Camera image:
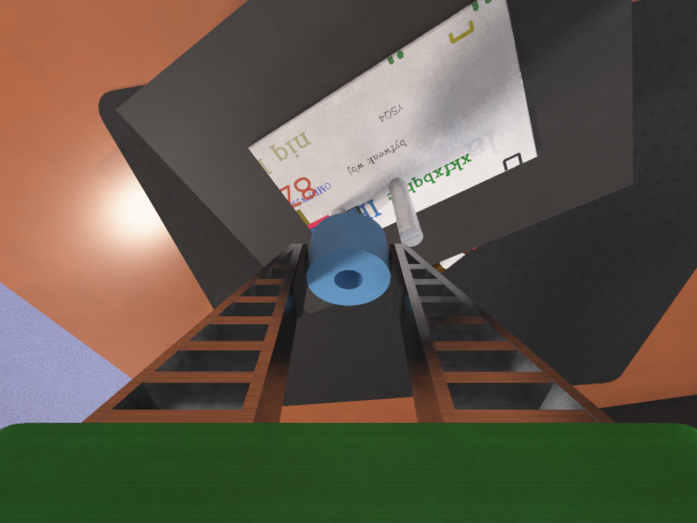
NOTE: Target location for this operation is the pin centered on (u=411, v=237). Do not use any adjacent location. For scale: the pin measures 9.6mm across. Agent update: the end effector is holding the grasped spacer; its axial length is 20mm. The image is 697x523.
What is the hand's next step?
Swing the grasped spacer's tail end 6 degrees nearer to the camera, pivoting on its leading end. Move the grasped spacer 26.2 mm to the right and 6.3 mm further from the camera. Then guide it straight on.

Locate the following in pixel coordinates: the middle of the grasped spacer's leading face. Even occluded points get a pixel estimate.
x=348, y=242

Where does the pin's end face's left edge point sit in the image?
x=400, y=239

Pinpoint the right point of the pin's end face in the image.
x=423, y=235

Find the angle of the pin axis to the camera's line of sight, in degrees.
36 degrees

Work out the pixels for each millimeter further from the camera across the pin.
1.9

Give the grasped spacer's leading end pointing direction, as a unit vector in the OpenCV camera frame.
[0.00, -0.71, 0.71]

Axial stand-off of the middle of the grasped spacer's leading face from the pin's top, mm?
6.0 mm

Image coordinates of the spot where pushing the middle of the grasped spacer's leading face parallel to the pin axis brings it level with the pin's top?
x=348, y=234

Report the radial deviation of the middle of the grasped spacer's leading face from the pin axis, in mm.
26.9 mm
